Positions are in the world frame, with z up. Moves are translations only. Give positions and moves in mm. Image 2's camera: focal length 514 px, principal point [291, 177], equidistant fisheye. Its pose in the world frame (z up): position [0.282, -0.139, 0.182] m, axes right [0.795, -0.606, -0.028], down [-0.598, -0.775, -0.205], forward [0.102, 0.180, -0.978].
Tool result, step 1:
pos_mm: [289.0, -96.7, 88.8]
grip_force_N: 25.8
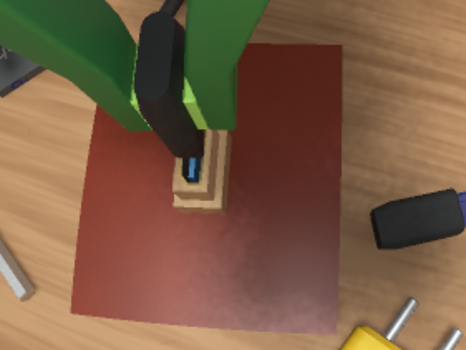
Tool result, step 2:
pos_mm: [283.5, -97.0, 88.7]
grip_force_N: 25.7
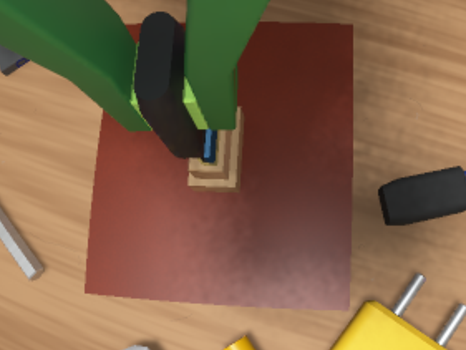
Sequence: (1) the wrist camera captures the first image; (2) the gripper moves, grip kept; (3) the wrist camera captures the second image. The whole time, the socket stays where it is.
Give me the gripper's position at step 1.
[289.0, -96.7, 88.8]

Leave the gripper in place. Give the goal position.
[283.5, -97.0, 88.7]

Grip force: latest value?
25.7 N

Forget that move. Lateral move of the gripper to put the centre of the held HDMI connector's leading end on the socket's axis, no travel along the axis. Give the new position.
[285.1, -94.4, 88.7]
